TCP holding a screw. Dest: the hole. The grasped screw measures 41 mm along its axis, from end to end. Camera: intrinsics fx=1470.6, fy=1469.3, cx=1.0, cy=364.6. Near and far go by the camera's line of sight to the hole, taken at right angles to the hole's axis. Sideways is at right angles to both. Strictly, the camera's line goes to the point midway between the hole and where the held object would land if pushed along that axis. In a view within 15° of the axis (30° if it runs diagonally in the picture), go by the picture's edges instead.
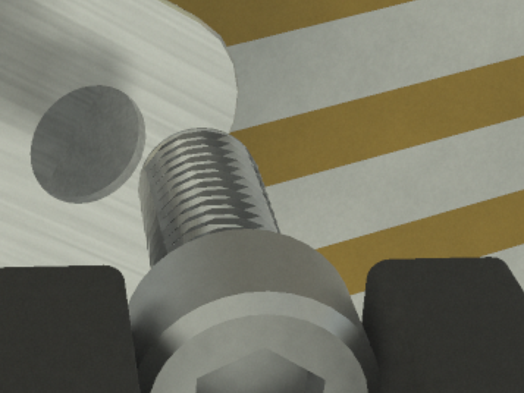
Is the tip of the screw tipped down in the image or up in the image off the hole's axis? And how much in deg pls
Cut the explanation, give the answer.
Up, 14°
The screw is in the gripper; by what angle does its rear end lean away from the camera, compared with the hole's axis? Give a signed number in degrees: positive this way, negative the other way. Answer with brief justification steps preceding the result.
Tip at (197, 181)
30 mm back along its center line: (237, 333)
If it were straight, that would be at (363, 319)
The difference has a component of 68.3 px closer to the camera
At about 9.21 px/mm, that's 68.3 / 9.21 = 7.4 mm
Its rear end leans asin(7.4 / 30) = 14° that way, so its tip points farther from the camera
=> -14
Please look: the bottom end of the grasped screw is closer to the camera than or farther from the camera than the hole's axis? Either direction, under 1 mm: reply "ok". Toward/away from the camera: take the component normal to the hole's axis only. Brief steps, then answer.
Tip at (197, 181), hole at (88, 145)
Gap along the axis ≈ 13.0 mm
Pushed straight in, it lands at (141, 135)
Its miss has a component of 33.7 px farther from the camera
Scale that way ≈ 8.08 px/mm
Offset = 33.7 / 8.08 = 4.2 mm
=> Farther
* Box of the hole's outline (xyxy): [30, 85, 145, 203]
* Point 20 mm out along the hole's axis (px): (172, 221)
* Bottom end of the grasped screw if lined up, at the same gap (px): (141, 193)
